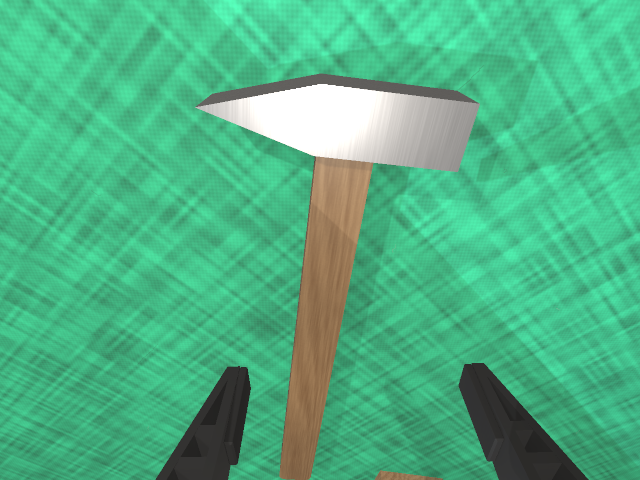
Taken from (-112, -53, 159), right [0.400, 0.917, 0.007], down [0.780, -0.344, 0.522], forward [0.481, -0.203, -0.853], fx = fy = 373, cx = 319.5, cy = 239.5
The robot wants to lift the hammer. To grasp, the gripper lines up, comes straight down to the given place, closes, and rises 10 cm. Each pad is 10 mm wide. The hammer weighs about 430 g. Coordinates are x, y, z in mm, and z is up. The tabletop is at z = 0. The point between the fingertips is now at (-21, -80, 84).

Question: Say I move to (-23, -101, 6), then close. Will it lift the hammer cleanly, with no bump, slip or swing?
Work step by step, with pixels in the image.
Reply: Open fingertips: (234, 253) and (365, 252)
Their height above the table: 6 mm
Way in: clear.
The fingers overlap it by 13 mm from their tips.
Width at the pads: 25 mm
Once gripped, the pads press on it about 15° from head-on.
Weight: about 430 g
Center of mass: (349, 165), 48 mm horizontally from the middle of where it's gripped
That's more twist than the pads can resist.
Answer: No

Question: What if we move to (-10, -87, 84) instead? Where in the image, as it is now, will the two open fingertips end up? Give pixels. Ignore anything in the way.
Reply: (249, 403) and (448, 400)

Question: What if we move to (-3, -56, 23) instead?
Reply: (336, 274) and (479, 272)

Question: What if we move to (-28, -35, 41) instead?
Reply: (366, 233) and (540, 231)
